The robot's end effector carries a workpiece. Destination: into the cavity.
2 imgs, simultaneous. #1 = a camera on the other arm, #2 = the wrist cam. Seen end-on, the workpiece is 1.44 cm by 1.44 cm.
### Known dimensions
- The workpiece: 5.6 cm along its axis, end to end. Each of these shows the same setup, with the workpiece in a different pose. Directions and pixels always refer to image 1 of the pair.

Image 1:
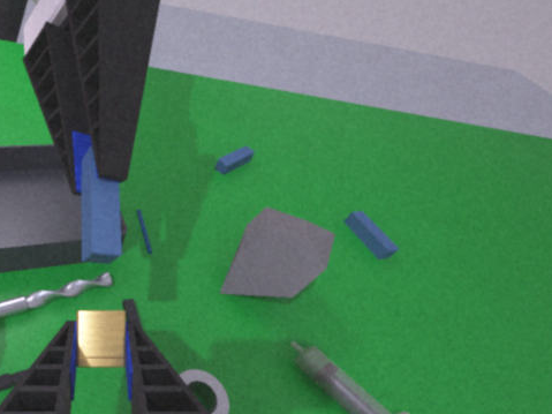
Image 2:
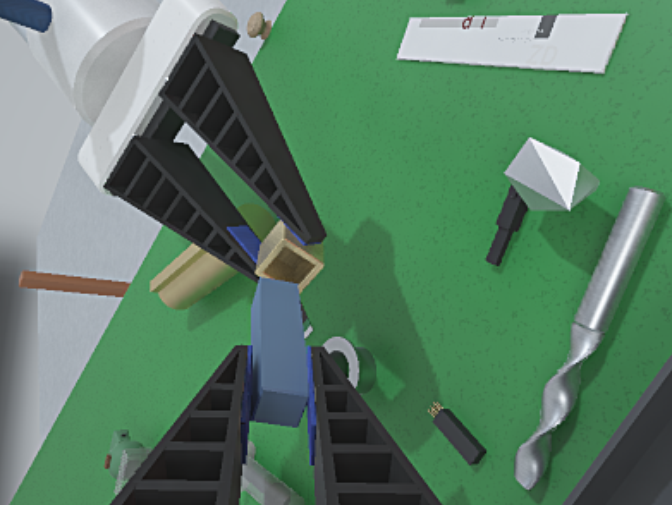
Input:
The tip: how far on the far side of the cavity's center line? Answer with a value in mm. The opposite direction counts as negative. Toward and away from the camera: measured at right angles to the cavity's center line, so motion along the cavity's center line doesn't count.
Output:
-5.9

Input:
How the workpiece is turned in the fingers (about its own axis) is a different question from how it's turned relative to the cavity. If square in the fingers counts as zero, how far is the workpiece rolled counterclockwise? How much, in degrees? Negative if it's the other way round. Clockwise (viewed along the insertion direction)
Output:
-14

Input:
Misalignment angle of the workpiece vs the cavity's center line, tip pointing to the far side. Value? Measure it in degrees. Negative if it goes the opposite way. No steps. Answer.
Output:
-6

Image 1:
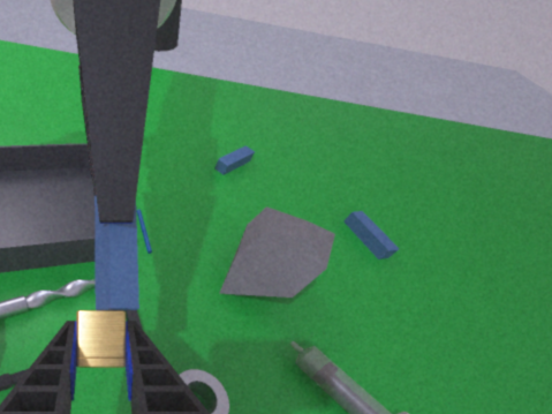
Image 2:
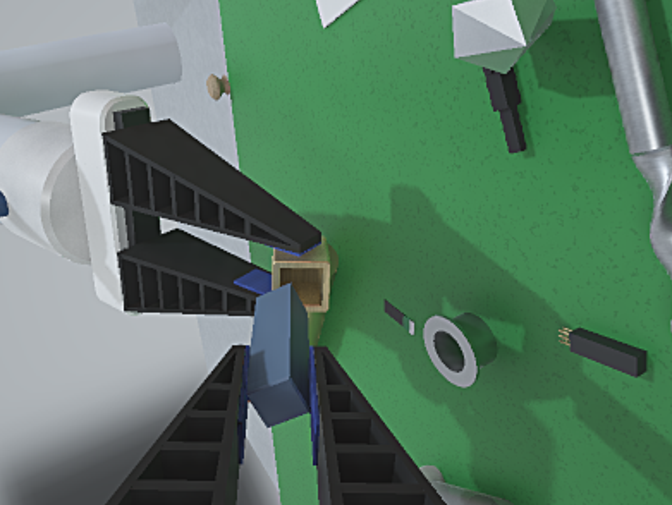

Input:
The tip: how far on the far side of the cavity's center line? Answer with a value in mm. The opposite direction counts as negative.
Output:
-6.8

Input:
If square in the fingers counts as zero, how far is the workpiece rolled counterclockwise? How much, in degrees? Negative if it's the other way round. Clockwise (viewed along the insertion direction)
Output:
28

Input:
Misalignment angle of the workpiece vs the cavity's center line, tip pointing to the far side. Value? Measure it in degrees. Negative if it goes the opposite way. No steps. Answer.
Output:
1
